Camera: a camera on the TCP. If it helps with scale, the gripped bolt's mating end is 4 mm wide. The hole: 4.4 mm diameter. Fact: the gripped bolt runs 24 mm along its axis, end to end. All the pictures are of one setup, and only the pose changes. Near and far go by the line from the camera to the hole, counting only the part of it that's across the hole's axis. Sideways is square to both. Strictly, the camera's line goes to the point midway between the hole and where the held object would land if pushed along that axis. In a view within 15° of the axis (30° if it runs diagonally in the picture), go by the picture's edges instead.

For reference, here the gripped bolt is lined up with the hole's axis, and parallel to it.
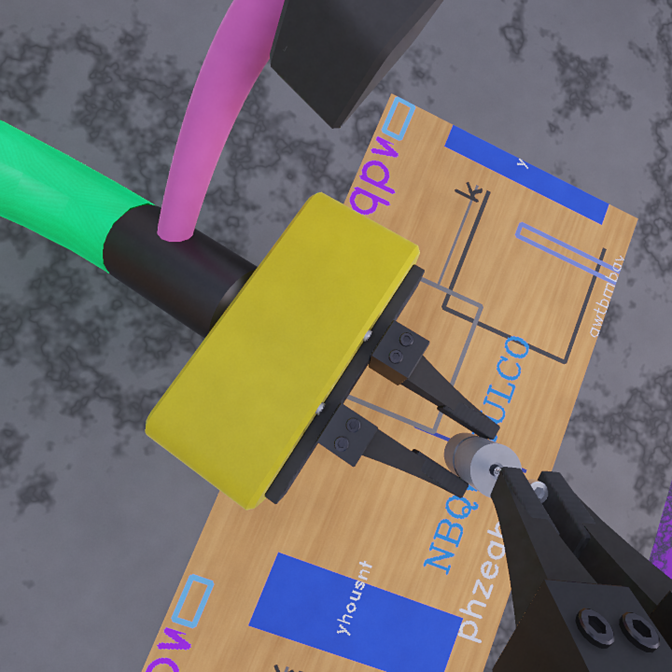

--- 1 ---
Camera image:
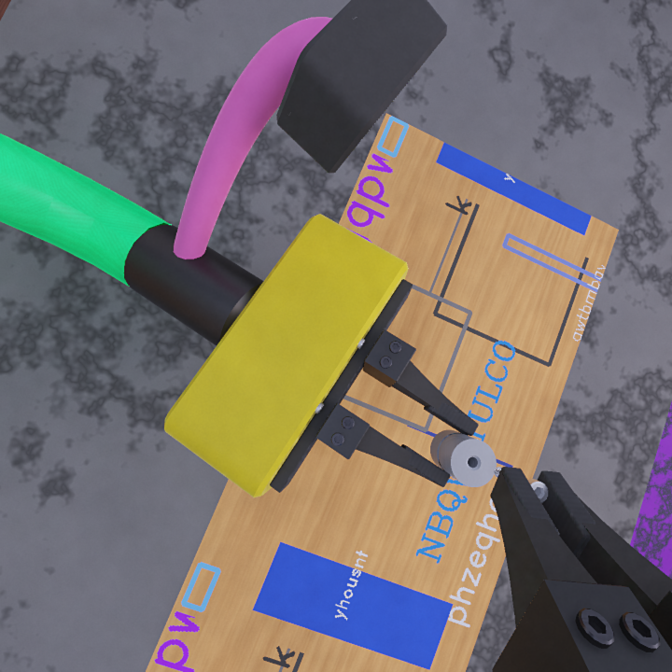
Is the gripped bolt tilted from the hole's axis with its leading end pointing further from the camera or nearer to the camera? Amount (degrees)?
0.0°

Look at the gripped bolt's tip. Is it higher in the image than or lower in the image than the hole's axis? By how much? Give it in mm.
1.3 mm higher
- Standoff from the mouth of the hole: 20.6 mm

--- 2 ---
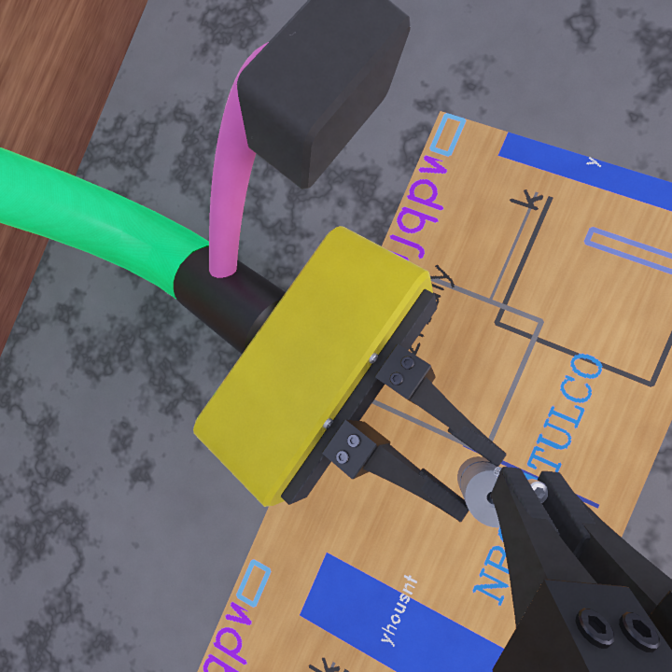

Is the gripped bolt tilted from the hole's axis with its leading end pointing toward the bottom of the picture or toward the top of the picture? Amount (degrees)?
1.2° up

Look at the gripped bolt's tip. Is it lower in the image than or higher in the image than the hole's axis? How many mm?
9.6 mm higher

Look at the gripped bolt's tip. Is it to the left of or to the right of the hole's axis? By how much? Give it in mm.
2.1 mm right
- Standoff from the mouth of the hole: 1.3 mm

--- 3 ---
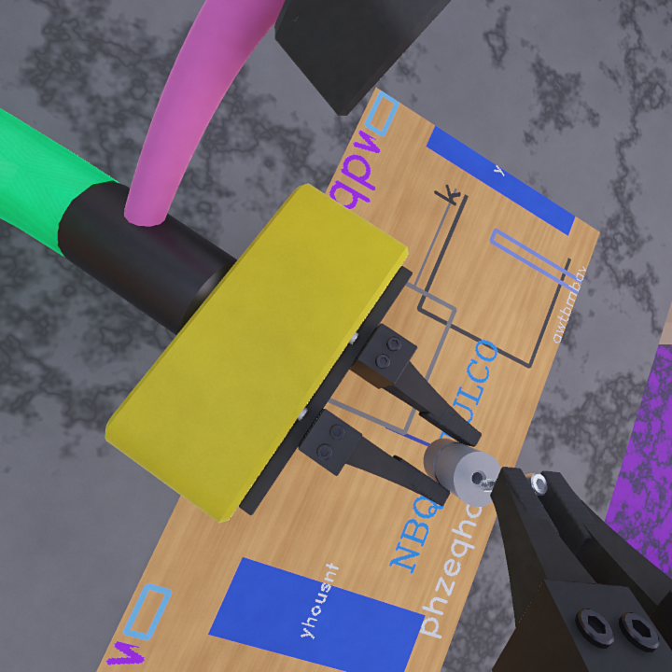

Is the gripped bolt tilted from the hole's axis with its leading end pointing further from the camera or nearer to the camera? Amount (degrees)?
2.7° nearer

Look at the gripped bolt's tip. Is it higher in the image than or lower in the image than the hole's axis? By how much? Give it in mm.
1.1 mm lower
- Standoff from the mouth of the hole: 3.7 mm

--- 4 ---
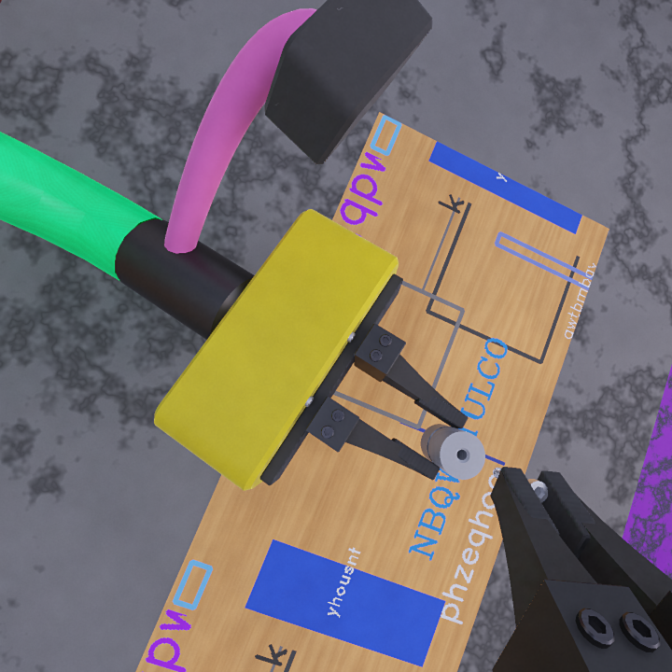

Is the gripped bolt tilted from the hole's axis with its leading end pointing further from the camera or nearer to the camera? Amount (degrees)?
0.3° nearer

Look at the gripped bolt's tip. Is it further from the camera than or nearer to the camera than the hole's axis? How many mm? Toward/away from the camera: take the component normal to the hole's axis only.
4.4 mm further
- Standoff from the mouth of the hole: 21.4 mm

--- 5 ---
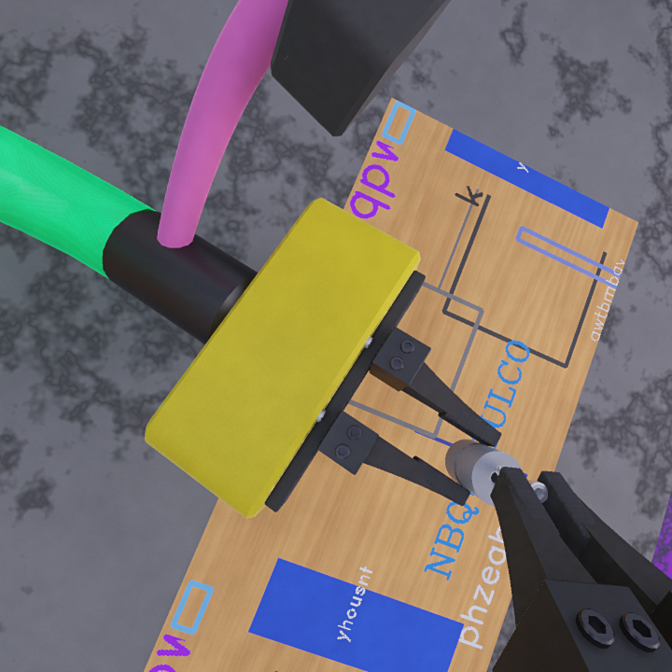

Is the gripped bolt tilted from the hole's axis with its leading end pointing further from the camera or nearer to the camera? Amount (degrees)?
0.9° further

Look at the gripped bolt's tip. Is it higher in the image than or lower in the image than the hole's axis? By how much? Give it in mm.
3.0 mm higher
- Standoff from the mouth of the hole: 1.5 mm

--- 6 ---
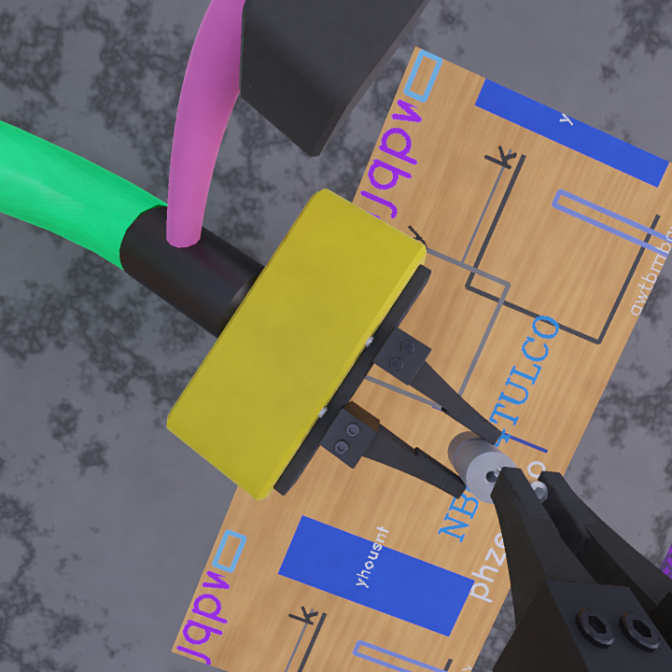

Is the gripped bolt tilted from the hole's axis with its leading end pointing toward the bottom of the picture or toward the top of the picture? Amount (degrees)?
7.7° down

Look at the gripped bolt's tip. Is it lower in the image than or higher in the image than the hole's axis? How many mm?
3.9 mm higher

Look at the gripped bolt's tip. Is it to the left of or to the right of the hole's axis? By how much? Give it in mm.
0.5 mm right
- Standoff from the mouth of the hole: 4.5 mm

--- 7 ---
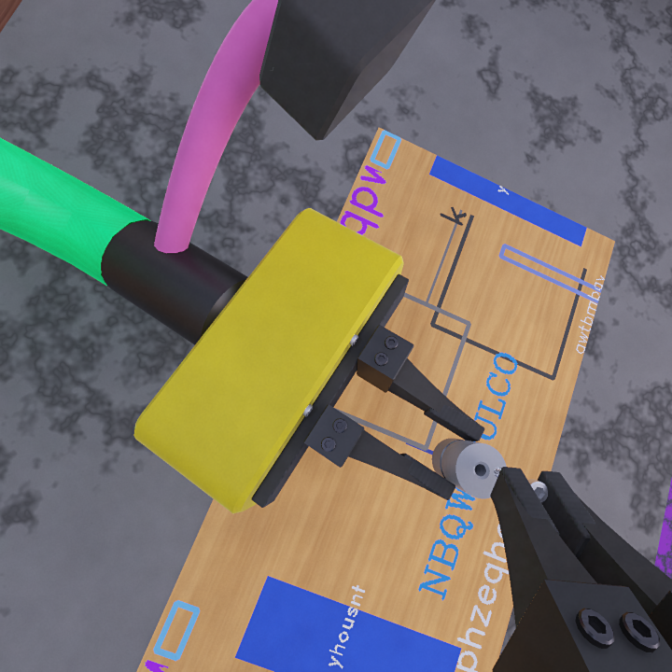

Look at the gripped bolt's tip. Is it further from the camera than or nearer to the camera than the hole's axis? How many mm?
4.5 mm further
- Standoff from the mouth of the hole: 3.7 mm
